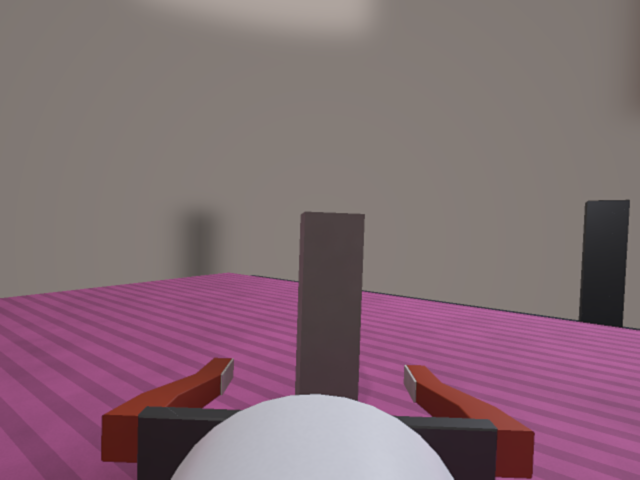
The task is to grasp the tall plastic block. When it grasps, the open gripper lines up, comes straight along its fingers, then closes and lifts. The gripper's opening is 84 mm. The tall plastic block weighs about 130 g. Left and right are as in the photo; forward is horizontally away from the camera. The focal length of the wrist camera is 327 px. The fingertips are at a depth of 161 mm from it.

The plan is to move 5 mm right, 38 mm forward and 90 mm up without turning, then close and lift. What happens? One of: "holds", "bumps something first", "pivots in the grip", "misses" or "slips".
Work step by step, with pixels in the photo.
Open fingertips: (262, 194) and (401, 199)
Their height above the table: 132 mm
Way in: clear.
Between the pads: nothing. They close 6 mm to the side of it.
Answer: misses
